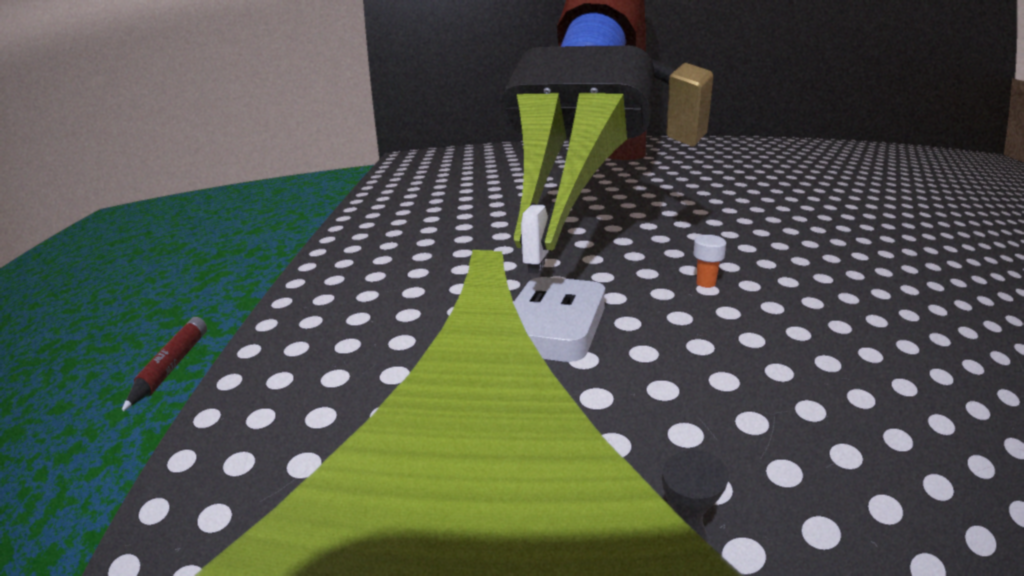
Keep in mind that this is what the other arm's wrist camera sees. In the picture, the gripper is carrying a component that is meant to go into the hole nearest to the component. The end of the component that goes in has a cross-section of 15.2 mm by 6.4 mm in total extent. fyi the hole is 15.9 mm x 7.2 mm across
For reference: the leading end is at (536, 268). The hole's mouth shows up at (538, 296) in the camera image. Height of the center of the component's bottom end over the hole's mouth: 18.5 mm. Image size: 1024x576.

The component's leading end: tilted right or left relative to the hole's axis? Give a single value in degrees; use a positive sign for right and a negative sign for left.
0
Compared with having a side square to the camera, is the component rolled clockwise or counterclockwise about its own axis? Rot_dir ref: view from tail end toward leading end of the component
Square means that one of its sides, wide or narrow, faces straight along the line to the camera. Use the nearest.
clockwise
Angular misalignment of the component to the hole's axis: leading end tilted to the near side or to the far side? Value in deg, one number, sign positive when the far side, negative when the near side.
0
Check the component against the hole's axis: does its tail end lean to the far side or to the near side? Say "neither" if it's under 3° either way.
neither
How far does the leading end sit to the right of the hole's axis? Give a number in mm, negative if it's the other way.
-0.3
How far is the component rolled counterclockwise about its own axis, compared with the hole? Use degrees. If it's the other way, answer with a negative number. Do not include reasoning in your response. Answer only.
0
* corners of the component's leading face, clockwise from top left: (535, 262), (545, 263), (538, 273), (527, 272)
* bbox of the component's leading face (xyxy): [527, 262, 545, 273]
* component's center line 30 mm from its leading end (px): (534, 219)
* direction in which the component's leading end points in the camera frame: [0.05, 0.91, 0.42]
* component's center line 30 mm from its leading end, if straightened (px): (534, 219)
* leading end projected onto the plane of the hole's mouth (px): (537, 296)
